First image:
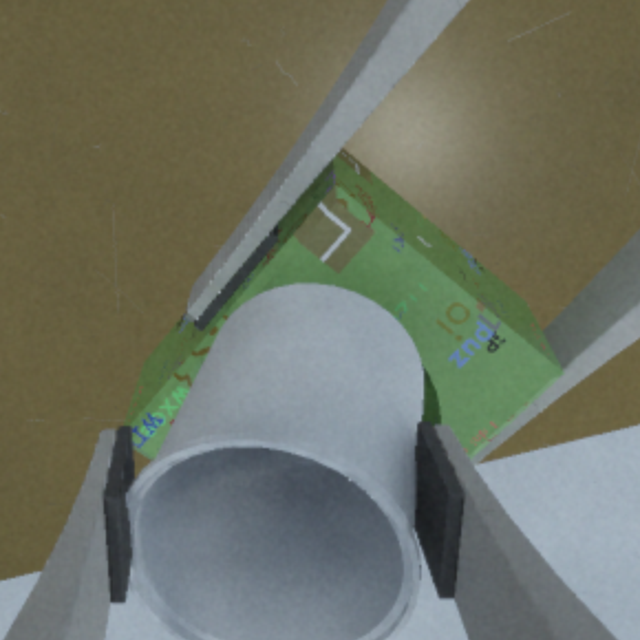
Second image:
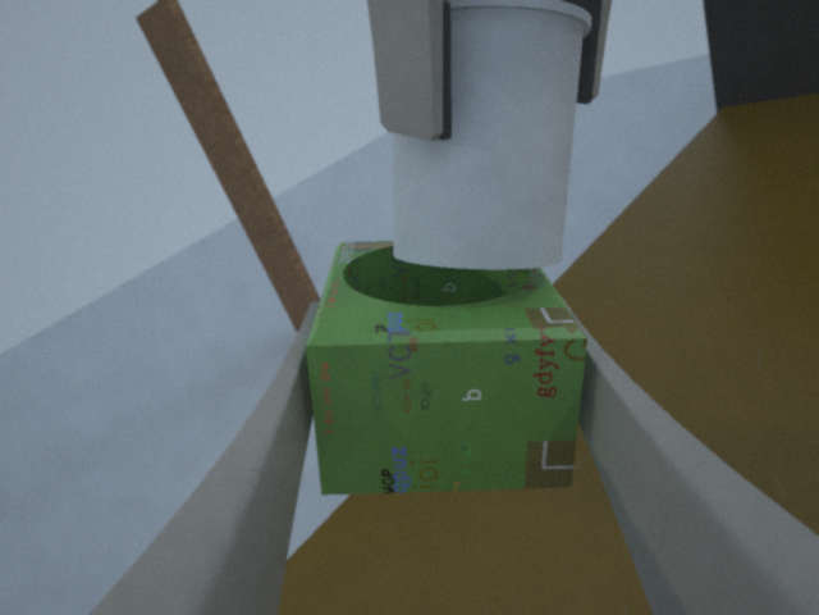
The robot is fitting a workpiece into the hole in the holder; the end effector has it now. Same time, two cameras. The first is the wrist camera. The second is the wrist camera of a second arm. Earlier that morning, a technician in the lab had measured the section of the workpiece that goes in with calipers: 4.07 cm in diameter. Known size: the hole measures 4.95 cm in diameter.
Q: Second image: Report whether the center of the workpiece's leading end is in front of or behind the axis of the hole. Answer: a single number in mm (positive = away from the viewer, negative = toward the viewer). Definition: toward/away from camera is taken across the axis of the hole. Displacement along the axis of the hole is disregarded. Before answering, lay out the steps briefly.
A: The second image: leading end at (476, 256), hole at (435, 269)
The first image: leading end at (314, 380), hole at (316, 428)
Let g be the gap along the axis, d the offset away from the second image's camera, and s the offset to the right in the second image
s ≈ 10.3 mm
In the second image it looks 3.0 mm out along the axis: 0.94 g + 0.34 d - 0.01 s = 3.0
In the first image it looks -0.1 mm across the axis (right is positive): -0.73 d - 0.68 s = -0.1
Solving: g = 6.7 mm, d = -9.5 mm
Final answer: -9.5

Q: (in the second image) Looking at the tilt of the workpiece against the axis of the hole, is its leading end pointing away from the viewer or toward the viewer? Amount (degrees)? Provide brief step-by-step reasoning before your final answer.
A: If it were straight, the workpiece would be seen about 71° from end-on
It's seen about 83° from end-on
Its rear end leans 83 - 71 = 12° away from the viewer, so its leading end points toward the viewer
Final answer: 12 degrees toward

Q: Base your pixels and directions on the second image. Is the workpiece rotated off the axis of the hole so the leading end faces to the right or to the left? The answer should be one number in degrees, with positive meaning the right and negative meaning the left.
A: -1

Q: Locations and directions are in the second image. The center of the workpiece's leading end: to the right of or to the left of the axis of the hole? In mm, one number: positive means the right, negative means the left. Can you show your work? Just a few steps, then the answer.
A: Leading end at (476, 256), hole at (435, 269)
Gap along the axis ≈ 6.7 mm
Pushed straight in, it lands at (475, 282)
Its miss has a component of 39.9 px to the right
Scale that way ≈ 3.87 px/mm
Offset = 39.9 / 3.87 = 10.3 mm
Final answer: +10.3
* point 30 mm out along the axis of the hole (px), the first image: (318, 508)
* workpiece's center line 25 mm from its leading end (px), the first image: (293, 457)
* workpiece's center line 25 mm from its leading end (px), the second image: (480, 151)
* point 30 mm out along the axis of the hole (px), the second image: (435, 154)
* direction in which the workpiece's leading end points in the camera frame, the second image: [-0.02, 0.98, 0.22]
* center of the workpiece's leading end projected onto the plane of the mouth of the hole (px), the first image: (314, 366)

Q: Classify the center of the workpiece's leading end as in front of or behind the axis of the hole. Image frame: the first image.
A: in front

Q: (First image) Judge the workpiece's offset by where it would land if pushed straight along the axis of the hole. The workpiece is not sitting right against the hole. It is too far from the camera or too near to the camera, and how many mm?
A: Too near to the camera, by 13.9 mm.
